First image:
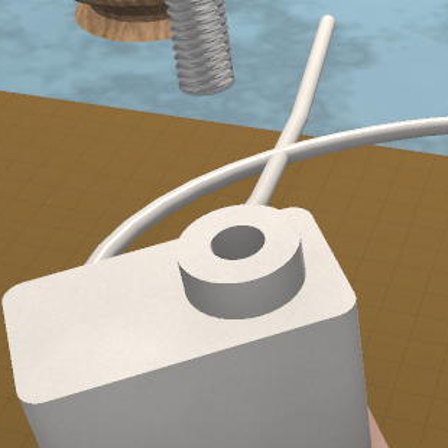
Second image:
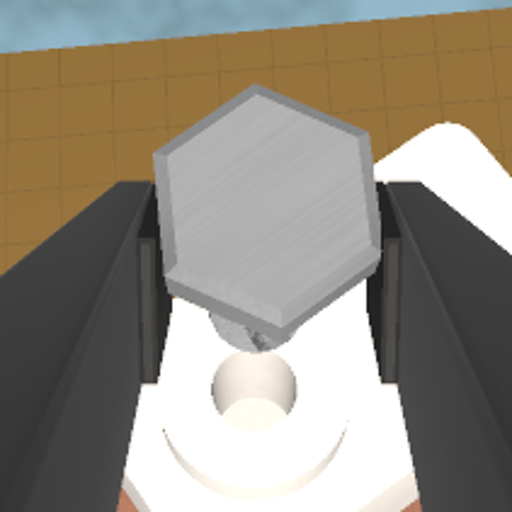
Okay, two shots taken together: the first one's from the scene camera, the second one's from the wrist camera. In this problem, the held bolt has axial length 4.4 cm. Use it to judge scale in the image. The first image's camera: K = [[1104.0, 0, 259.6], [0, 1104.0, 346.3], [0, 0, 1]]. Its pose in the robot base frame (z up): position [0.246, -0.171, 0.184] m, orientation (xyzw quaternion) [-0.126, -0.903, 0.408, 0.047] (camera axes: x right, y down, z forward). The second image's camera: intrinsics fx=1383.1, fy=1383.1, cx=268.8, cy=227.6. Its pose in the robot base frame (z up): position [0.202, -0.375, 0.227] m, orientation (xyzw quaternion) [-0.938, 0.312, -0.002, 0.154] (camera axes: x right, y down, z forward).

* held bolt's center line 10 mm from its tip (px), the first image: [199, 28]
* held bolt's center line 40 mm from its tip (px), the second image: [267, 212]
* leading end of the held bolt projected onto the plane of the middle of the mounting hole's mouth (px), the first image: [237, 241]
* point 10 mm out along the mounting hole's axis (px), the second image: [254, 367]

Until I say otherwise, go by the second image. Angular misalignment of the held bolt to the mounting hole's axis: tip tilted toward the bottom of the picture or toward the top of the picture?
up

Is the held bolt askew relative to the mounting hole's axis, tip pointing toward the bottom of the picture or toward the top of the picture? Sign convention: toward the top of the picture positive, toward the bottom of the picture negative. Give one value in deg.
+8.2
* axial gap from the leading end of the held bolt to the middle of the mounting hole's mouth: 34.3 mm
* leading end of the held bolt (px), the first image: [207, 85]
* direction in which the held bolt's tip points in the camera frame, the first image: [0.11, 0.81, 0.57]

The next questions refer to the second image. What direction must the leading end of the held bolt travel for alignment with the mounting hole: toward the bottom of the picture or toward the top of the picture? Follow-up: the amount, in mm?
up, 0.3 mm

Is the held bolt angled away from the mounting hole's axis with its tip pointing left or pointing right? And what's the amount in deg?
left, 1.2 degrees
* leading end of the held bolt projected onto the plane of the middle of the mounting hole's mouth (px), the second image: [255, 391]
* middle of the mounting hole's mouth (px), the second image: [254, 389]
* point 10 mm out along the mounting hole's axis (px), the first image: [229, 200]
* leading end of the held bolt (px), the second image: [255, 306]
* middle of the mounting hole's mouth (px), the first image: [237, 242]
